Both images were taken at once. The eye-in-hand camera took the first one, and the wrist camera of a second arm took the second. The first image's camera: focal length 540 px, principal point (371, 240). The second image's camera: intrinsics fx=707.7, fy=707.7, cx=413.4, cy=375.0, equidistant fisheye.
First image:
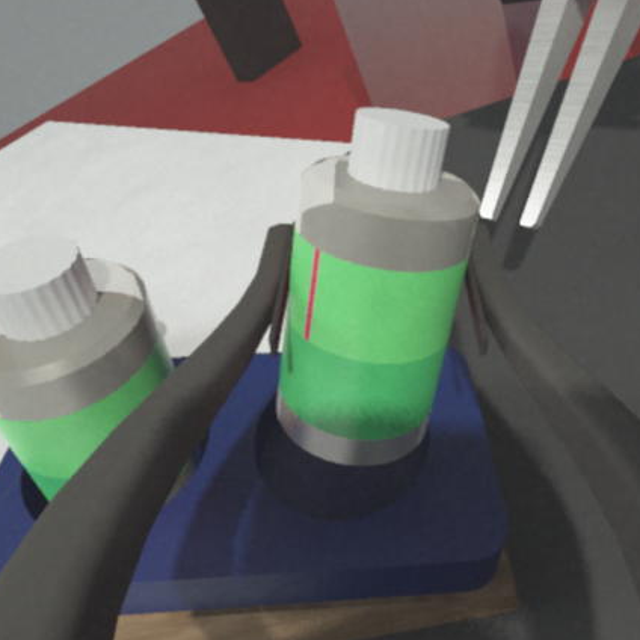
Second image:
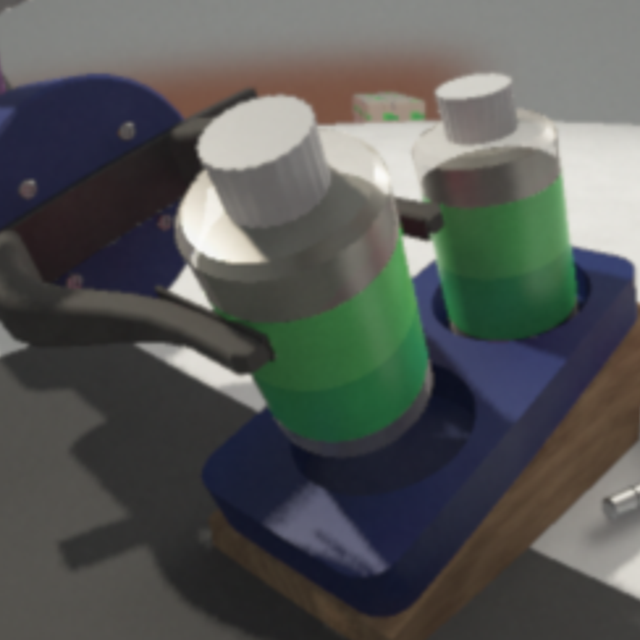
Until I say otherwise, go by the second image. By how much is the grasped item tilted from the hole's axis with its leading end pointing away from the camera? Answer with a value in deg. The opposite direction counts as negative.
17
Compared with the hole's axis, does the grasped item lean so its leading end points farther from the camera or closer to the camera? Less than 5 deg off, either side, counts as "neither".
Farther
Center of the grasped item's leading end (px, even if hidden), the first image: (351, 413)
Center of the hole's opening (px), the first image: (342, 432)
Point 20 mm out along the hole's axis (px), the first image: (338, 383)
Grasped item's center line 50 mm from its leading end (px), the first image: (384, 224)
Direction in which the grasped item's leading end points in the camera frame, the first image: [-0.15, 0.91, 0.38]
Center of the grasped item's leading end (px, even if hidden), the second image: (351, 389)
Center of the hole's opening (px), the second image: (381, 421)
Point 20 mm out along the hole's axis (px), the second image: (359, 356)
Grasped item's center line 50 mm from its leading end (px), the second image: (292, 233)
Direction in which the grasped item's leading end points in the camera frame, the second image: [0.14, 0.55, 0.82]
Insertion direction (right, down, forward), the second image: [0.21, 0.75, 0.62]
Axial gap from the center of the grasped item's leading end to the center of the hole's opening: 11.7 mm
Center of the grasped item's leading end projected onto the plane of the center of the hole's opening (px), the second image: (365, 425)
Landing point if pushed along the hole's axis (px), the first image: (353, 441)
